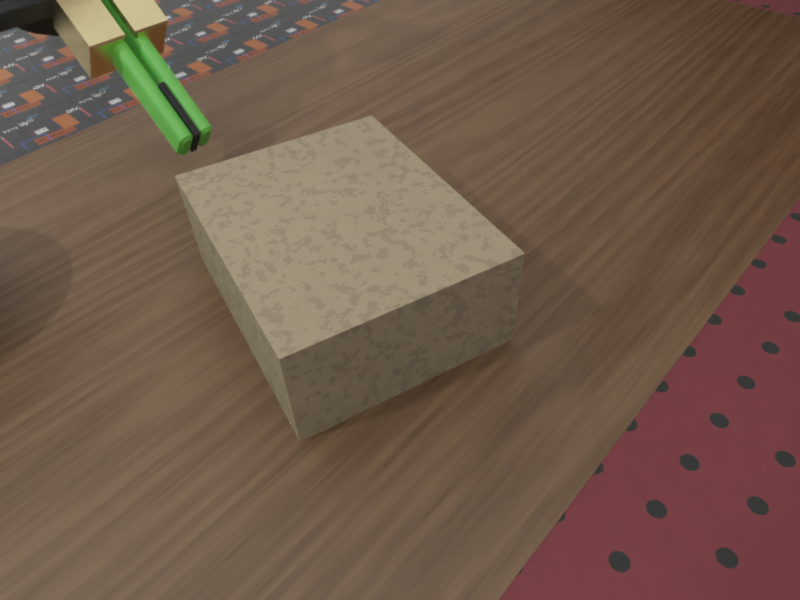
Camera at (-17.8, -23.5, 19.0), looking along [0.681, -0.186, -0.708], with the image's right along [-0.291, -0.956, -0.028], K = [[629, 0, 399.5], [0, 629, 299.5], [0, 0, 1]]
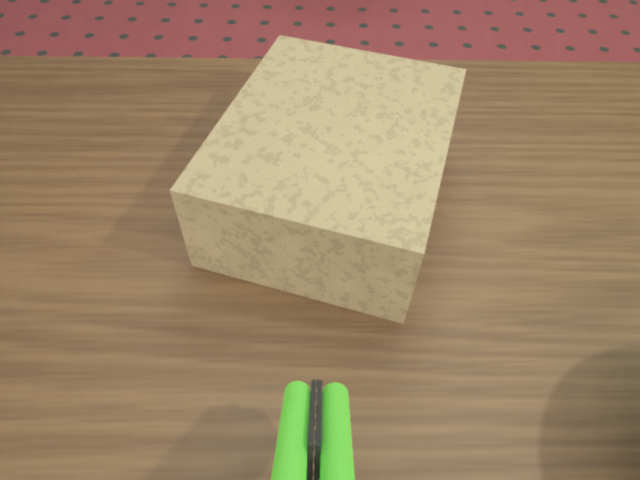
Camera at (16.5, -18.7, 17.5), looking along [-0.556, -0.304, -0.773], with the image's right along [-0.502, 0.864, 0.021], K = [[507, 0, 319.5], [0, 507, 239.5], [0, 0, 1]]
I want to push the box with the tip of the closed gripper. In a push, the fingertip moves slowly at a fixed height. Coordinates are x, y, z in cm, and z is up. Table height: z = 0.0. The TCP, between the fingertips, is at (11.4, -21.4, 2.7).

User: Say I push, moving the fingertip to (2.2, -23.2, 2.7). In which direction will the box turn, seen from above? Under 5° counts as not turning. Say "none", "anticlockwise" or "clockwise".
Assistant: anticlockwise

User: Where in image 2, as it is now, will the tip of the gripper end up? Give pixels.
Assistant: (391, 192)

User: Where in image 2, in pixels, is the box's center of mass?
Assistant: (334, 163)
